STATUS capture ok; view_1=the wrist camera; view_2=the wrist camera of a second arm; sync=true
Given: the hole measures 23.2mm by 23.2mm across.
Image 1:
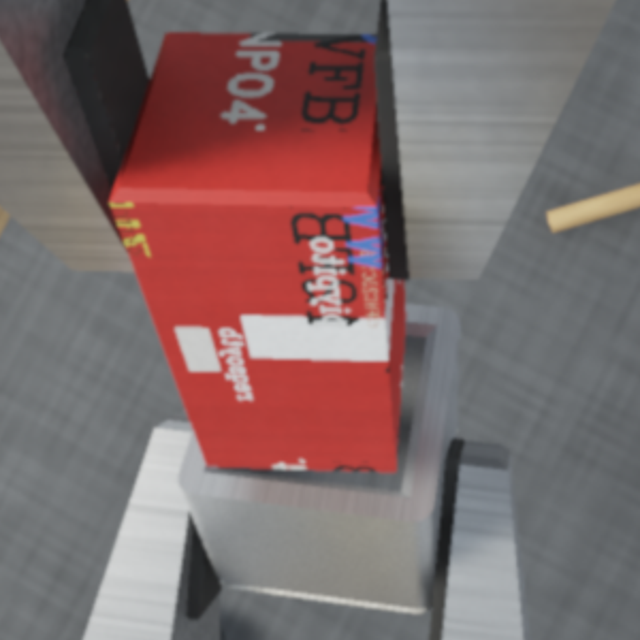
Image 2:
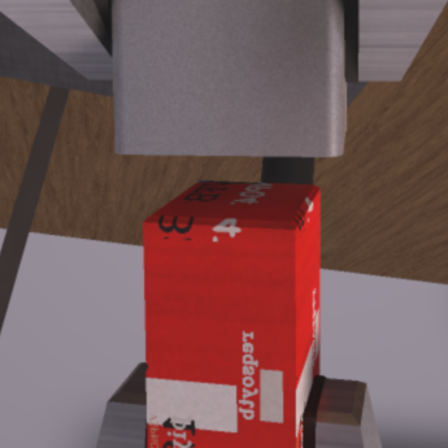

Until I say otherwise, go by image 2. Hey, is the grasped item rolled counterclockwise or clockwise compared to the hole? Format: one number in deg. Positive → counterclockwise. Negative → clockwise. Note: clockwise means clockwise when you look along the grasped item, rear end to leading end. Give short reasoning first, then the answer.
Across its leading end, its midline runs from (177, 195) to (304, 201)
Matched to the hole, that would run from (175, 197) to (304, 199)
So it's rolled about 6° counterclockwise
So: 6
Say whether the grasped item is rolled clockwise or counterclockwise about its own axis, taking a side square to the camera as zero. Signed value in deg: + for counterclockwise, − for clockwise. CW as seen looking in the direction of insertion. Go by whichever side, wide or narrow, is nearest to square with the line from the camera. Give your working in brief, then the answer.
Across its leading end, its midline runs from (177, 195) to (304, 201)
Square to the camera, that would run from (173, 200) to (304, 196)
So it's rolled about 16° counterclockwise
So: 16
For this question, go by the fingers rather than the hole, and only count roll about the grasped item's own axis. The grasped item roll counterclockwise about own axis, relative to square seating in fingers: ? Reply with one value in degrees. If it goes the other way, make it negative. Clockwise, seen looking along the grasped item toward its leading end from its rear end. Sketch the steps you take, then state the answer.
Across its leading end, its midline runs from (177, 195) to (304, 201)
Square in the fingers, that would run from (177, 195) to (304, 201)
So it's rolled about 0°
So: 0
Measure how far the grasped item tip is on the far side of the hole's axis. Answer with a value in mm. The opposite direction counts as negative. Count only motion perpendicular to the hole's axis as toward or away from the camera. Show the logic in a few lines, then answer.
Image 2: leading end at (239, 198), hole at (245, 135)
Image 1: leading end at (312, 391), hole at (326, 394)
Let g be the gap along the axis, d the offset away from image 2's camera, and s the offset to the right in image 2
s ≈ -1.0 mm
In image 2 it looks 9.6 mm out along the axis: 0.99 g - 0.17 d = 9.6
In image 1 it looks 0.7 mm out along the axis: 0.53 g + 0.73 d + 0.42 s = 0.7
Solving: g = 8.9 mm, d = -4.9 mm
So: -4.9
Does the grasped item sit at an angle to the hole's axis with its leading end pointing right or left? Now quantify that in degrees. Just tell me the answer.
0°
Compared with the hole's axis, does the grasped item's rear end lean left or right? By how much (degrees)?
0°
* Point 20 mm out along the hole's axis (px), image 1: (311, 302)
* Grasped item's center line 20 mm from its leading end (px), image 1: (293, 289)
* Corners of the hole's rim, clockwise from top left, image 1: (261, 314), (426, 331), (400, 486), (216, 463)
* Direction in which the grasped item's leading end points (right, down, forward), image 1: [0.03, 0.65, 0.76]
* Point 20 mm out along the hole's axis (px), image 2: (246, 257)
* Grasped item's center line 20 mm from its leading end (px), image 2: (241, 324)
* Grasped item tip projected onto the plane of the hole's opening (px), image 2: (239, 141)
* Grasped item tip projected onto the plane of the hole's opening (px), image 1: (319, 428)
